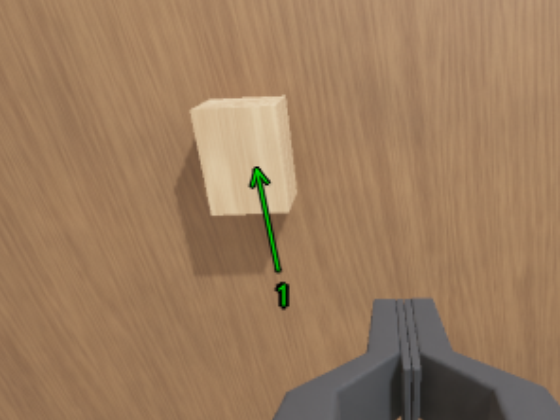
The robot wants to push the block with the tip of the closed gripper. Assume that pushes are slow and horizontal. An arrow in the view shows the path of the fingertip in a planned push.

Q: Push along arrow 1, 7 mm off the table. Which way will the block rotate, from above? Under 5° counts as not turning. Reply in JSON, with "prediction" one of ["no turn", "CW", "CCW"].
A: {"prediction": "no turn"}
